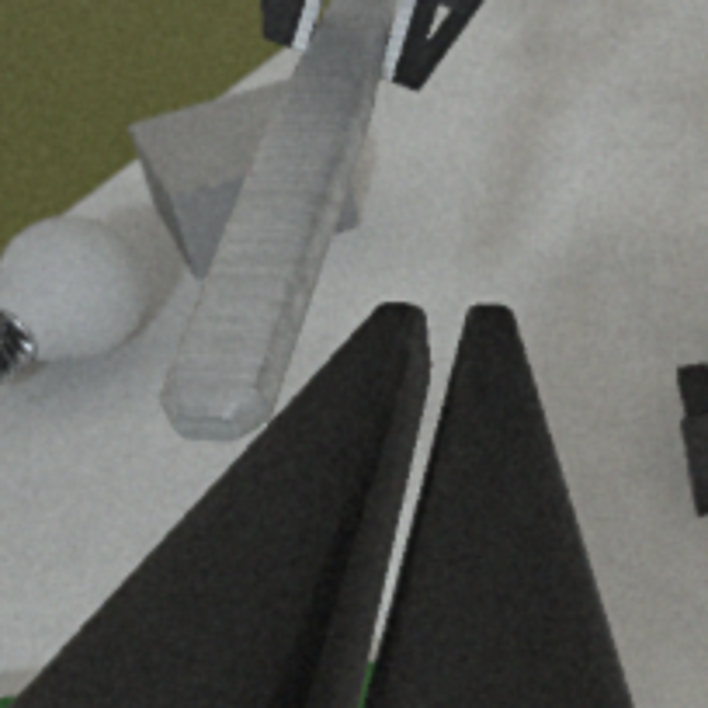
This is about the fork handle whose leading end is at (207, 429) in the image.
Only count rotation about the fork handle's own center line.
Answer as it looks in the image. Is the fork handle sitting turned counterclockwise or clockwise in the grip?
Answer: Counterclockwise
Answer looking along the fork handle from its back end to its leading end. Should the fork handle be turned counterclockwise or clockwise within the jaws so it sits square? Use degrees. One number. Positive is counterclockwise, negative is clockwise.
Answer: 24
